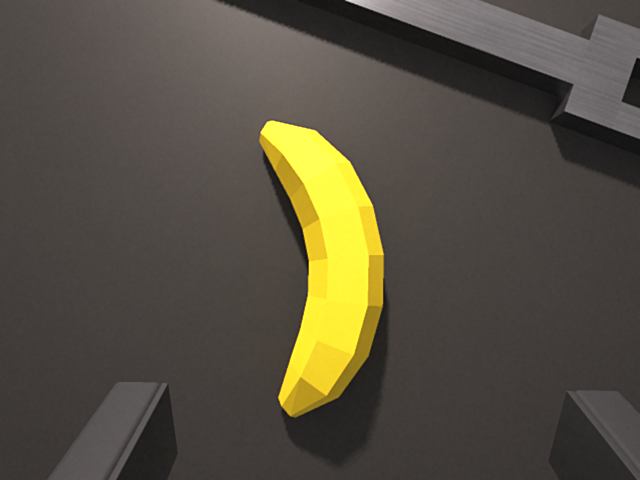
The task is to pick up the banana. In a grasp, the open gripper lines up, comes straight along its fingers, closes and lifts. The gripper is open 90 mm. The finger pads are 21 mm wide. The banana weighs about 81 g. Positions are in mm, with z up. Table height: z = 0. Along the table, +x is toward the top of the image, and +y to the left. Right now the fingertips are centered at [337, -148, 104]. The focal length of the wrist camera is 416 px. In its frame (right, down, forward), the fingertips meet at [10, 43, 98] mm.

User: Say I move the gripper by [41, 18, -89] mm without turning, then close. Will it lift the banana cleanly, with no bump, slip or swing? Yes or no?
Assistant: Yes
